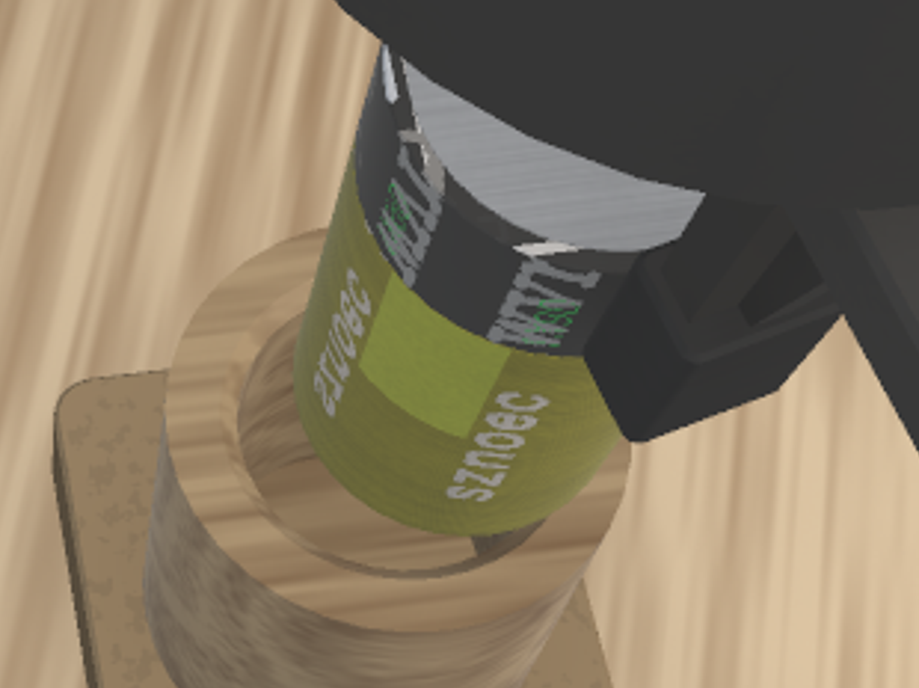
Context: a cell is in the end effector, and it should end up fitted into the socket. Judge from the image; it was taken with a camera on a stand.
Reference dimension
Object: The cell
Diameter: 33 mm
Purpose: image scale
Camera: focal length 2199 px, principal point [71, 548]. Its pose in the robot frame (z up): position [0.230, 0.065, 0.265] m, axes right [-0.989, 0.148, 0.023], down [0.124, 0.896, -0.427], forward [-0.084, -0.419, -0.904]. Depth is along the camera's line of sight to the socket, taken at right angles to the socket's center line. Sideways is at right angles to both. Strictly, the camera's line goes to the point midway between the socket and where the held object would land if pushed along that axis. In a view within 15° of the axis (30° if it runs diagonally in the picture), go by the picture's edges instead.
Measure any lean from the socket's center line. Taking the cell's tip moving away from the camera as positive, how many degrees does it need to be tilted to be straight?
-7.2°

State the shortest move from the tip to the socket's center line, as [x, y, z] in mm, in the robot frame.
[2.9, -3.9, 0.0]

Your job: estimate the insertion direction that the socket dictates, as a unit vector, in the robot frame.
[0.00, 0.00, -1.00]

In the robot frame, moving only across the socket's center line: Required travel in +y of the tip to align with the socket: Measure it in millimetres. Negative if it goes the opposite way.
-3.9

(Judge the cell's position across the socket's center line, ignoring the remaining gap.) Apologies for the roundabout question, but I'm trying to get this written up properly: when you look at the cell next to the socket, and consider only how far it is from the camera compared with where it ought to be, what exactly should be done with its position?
Move it farther from the camera

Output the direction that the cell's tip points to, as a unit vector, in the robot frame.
[-0.03, -0.13, -0.99]
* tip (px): [456, 381]
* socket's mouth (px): [398, 417]
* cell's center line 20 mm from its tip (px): [496, 298]
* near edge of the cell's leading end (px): [405, 526]
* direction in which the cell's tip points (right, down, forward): [-0.01, 0.31, 0.95]
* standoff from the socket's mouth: 13.8 mm
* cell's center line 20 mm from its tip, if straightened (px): [496, 273]
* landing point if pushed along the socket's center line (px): [432, 445]
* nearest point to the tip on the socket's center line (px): [419, 351]
